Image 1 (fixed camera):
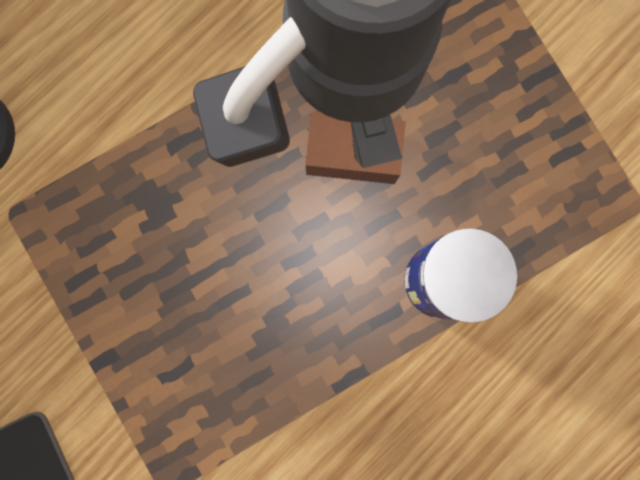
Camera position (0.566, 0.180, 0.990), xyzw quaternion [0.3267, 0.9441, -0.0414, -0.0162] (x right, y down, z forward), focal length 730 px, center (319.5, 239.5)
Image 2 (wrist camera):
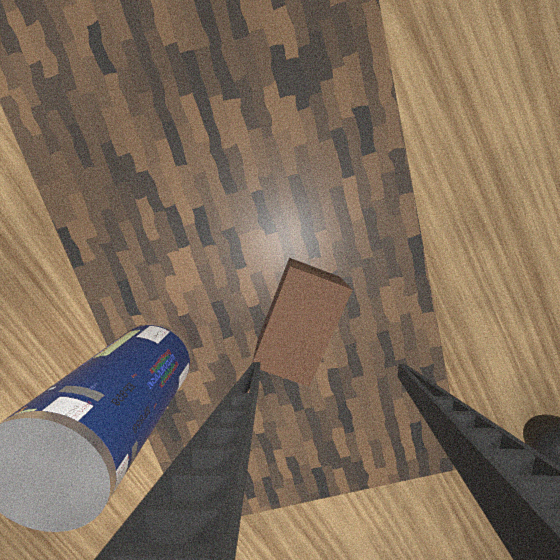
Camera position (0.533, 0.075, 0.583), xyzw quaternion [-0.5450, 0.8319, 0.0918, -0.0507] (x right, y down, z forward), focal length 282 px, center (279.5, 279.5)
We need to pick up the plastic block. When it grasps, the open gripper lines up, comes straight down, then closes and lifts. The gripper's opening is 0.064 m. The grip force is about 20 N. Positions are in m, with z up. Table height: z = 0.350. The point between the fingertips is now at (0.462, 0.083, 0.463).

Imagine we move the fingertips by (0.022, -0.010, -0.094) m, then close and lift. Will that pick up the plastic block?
Yes.

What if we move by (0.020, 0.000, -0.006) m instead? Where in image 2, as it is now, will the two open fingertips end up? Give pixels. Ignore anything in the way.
(244, 325) and (379, 327)

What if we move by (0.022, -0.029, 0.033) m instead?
(304, 333) and (500, 336)

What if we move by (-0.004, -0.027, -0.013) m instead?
(314, 342) and (441, 344)
